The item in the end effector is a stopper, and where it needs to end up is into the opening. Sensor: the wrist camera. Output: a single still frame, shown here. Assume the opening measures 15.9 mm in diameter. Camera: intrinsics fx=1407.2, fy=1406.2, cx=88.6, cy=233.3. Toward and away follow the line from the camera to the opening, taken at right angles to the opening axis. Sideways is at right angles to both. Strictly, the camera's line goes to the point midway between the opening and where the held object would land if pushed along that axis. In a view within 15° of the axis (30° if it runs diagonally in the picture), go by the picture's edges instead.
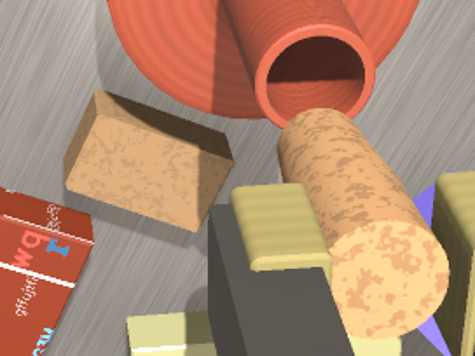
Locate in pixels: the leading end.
(318, 147)

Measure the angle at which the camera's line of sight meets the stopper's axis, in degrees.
25

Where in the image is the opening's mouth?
(315, 82)

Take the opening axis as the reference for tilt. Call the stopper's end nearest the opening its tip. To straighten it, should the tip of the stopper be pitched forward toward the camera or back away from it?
The tip should be pitched forward toward the camera.

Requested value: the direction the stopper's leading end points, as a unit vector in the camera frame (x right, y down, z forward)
[-0.04, -0.44, 0.90]

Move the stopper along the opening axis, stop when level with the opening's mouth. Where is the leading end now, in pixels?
(290, 79)

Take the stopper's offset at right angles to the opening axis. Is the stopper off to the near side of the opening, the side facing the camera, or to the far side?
near

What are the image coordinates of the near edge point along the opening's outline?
(297, 41)

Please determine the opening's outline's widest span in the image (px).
102

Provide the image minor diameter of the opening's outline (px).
87

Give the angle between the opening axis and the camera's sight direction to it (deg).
28

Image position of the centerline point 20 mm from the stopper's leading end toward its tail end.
(346, 205)

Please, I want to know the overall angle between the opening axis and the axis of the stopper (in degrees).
6

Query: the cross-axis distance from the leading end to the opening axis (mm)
4.1
